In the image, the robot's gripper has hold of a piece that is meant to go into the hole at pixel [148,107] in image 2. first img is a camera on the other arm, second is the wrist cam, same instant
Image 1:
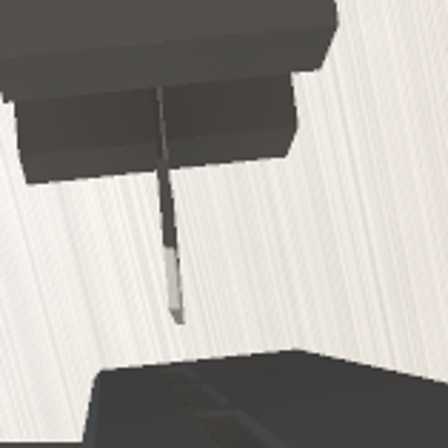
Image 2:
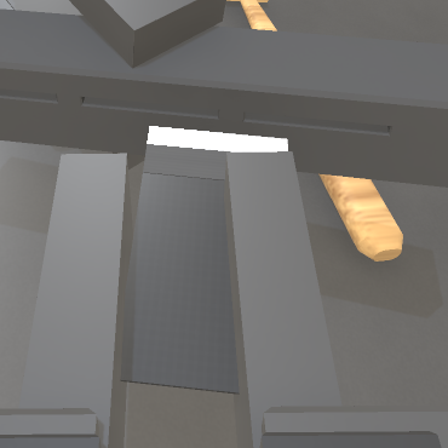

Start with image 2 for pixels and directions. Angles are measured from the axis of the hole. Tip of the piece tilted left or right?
Left

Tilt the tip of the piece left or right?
Right

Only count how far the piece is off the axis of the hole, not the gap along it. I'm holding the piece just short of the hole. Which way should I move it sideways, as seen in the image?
Left.

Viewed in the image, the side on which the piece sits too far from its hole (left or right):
Right

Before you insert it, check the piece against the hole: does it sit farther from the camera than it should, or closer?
Closer

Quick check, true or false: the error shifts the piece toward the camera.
True

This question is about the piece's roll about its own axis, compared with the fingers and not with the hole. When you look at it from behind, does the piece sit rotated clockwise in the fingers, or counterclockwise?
clockwise

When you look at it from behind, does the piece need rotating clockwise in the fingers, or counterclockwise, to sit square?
counterclockwise

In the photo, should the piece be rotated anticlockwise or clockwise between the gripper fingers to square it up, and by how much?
It should be rotated 3° anticlockwise between the fingers.

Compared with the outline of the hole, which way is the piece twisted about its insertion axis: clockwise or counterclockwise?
It's twisted clockwise.

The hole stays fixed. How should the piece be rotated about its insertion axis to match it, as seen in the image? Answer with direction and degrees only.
counterclockwise 3 degrees
